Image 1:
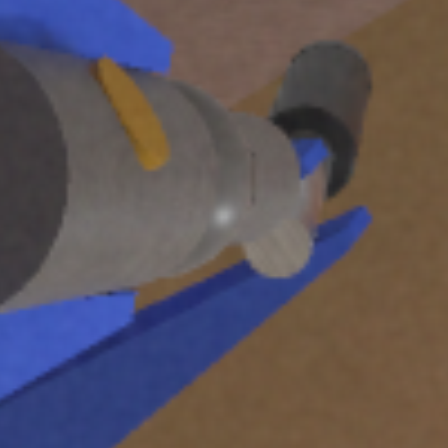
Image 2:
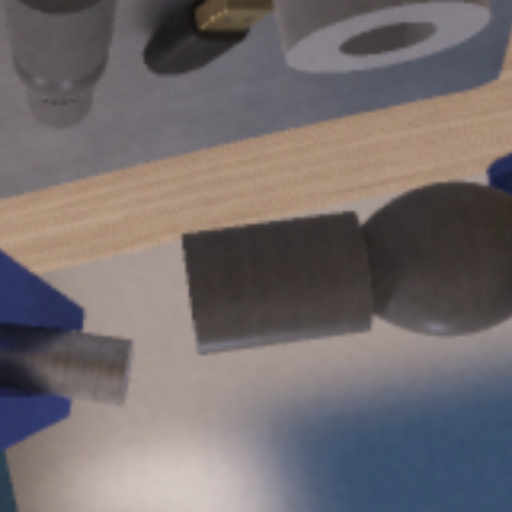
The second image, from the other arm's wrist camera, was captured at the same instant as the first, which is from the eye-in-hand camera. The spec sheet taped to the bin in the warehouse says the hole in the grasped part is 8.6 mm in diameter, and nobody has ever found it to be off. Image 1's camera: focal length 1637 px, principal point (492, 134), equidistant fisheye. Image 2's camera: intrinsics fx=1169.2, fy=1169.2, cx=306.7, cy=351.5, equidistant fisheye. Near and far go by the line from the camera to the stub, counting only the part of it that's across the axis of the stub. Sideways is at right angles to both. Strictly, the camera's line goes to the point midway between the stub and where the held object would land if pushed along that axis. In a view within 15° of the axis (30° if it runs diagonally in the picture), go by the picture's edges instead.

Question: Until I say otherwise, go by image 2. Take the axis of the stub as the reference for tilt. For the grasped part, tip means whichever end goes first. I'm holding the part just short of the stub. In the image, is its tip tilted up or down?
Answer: Down
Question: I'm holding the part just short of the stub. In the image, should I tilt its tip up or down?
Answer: Up
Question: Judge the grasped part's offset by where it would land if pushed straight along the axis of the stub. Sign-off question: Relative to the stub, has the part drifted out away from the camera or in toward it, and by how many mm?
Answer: Out away from the camera, 2.0 mm
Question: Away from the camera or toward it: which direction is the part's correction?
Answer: Toward the camera.
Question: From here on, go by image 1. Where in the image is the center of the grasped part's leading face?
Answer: (237, 177)
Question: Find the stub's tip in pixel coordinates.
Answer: (277, 246)
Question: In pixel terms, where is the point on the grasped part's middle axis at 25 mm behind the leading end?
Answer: (172, 177)
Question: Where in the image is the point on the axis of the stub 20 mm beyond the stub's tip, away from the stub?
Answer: (260, 303)
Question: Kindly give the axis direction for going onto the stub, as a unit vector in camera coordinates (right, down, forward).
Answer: [-0.03, -0.24, 0.97]
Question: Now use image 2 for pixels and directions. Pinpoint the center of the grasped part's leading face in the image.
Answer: (189, 294)
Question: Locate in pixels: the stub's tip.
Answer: (127, 373)
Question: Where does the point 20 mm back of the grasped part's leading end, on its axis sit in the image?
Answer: (355, 271)
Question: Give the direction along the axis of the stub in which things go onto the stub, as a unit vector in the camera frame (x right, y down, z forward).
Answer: [-0.99, -0.15, -0.07]
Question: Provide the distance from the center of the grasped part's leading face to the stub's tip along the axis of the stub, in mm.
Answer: 5.7
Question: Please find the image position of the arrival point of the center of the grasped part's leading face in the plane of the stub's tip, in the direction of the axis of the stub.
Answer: (142, 287)
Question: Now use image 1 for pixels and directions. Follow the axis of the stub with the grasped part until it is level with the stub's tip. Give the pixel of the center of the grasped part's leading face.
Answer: (243, 165)
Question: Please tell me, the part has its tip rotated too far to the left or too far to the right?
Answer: Too far to the right.
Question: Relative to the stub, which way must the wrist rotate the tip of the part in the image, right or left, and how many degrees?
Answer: Left, 13 degrees
